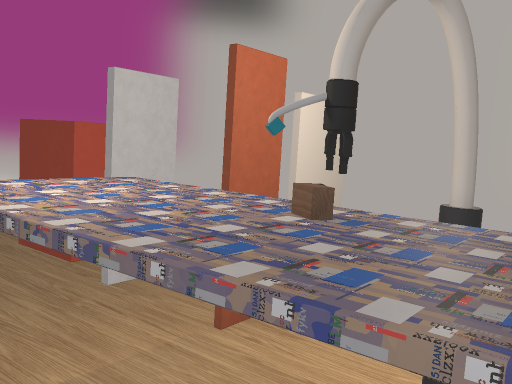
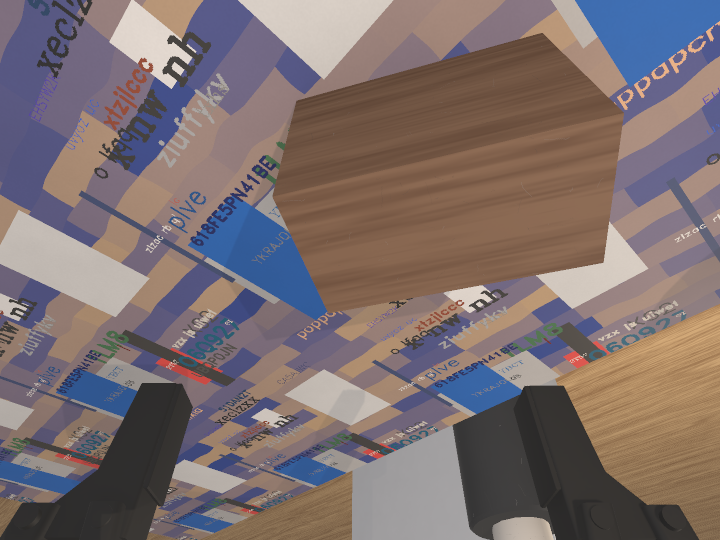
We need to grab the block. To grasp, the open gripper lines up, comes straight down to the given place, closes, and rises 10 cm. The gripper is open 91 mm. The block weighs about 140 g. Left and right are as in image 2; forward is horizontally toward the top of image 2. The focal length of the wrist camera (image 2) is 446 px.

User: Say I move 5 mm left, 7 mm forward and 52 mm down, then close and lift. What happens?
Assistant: It slips out as the fingers close.
